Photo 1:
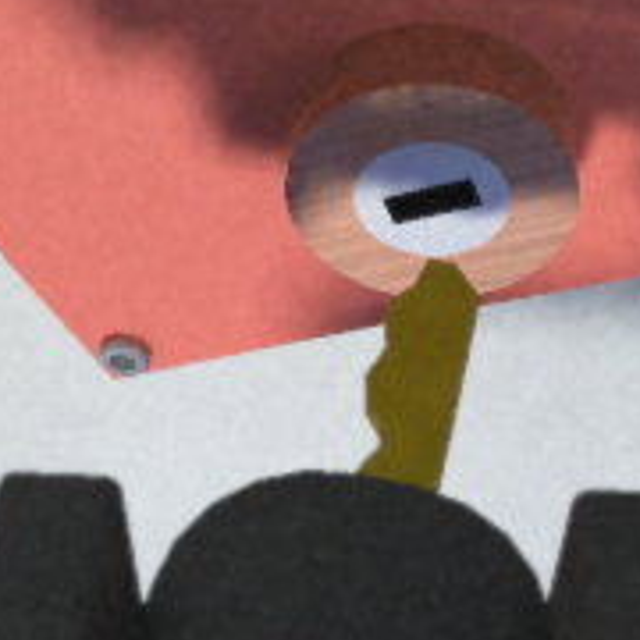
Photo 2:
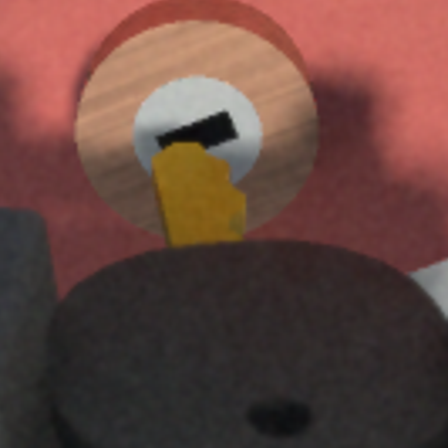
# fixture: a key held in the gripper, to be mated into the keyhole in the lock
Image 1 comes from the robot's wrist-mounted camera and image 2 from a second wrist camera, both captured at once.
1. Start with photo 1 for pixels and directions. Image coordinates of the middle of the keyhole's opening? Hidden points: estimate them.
(432, 201)
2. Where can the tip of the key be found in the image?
(440, 270)
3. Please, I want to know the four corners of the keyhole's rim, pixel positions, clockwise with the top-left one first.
(380, 197), (471, 177), (483, 205), (394, 224)
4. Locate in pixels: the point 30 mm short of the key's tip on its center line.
(356, 608)
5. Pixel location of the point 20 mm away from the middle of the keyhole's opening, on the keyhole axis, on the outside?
(424, 391)
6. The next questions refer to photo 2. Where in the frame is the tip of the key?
(186, 155)
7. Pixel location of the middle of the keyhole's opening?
(197, 136)
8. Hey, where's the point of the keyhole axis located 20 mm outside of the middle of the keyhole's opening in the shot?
(193, 240)
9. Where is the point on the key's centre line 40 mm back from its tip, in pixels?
(270, 414)
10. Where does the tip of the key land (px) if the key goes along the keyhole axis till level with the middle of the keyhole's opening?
(187, 125)
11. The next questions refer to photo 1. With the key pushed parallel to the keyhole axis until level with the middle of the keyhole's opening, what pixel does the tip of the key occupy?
(442, 213)
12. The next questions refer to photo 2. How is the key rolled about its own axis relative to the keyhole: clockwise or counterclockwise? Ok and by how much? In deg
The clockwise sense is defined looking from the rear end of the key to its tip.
Clockwise, 23.0°
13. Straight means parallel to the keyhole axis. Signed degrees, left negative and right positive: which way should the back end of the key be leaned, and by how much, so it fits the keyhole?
-8.8°
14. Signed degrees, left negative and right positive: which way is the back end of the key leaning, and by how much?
+8.8°
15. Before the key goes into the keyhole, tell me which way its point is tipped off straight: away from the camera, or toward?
Away
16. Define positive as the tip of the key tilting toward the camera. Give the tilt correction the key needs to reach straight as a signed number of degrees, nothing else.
3.6
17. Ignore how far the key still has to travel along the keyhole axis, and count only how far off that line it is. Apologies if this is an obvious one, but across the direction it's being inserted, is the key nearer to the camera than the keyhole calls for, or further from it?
nearer
